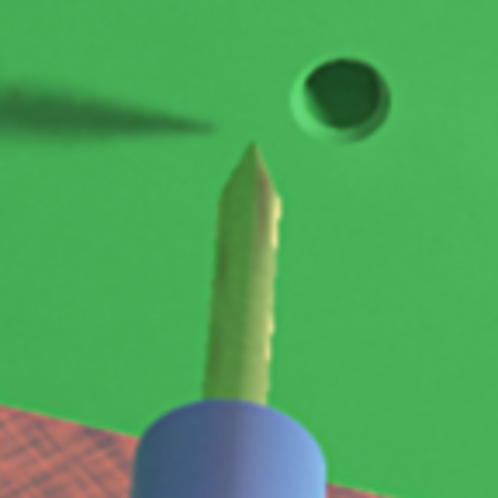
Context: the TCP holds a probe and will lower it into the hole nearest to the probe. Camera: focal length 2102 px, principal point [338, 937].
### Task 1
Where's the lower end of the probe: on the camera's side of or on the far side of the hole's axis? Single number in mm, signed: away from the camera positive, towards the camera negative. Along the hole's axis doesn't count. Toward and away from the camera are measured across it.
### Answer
+2.2

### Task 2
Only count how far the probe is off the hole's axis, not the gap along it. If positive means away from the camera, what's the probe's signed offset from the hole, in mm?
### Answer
+2.2 mm

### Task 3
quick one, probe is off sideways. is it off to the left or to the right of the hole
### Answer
to the left

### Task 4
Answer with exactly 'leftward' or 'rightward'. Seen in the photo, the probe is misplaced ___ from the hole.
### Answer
leftward

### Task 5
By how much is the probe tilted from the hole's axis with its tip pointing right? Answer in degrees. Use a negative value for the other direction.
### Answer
+0.9
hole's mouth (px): [340, 101]
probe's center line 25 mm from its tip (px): [229, 464]
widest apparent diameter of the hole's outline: 79 px
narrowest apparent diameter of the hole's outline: 70 px
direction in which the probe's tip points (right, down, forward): [0.02, -0.83, 0.55]
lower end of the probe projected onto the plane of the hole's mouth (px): [253, 131]
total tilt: 0.9°
